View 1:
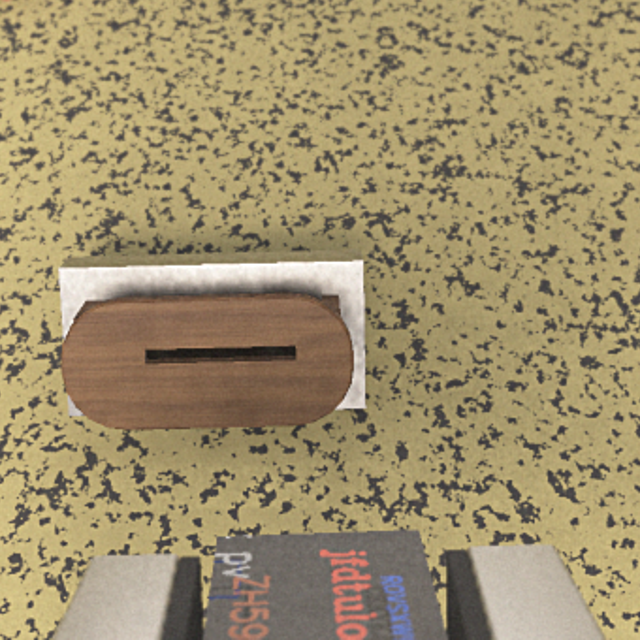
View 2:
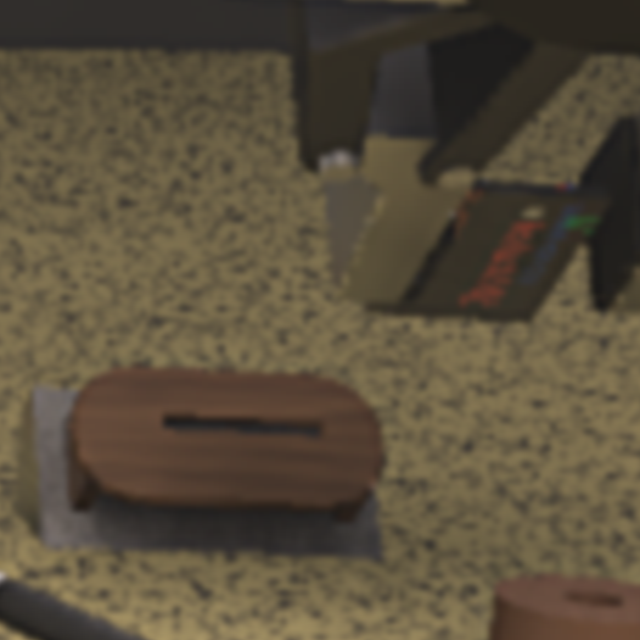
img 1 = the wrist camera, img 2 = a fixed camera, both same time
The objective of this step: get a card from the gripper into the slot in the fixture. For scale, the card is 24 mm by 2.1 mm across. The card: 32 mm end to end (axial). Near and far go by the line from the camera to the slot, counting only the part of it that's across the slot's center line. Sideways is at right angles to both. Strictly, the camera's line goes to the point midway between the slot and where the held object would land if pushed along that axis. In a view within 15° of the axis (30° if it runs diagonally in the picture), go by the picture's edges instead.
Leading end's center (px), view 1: (318,540)
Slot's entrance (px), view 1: (220,354)
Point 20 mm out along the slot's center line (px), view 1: (209,401)
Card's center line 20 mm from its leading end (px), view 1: (324,630)
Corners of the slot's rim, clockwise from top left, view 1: (144,349), (295,345), (296,360), (145,364)
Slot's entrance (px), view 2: (243,425)
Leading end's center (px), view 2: (445,313)
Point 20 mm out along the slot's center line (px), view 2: (279,362)
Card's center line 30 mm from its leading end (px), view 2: (518,195)
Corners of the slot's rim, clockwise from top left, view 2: (162,414), (322,421), (324,436), (163,429)
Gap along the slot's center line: 48.3 mm
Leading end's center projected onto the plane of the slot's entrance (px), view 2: (347,470)
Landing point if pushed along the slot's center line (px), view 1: (315,392)
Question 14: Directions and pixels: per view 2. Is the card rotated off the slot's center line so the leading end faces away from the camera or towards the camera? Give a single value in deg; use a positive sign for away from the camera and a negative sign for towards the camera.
-2.8
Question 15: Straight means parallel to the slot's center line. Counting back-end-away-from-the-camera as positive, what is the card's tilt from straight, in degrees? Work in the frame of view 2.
2.8 degrees
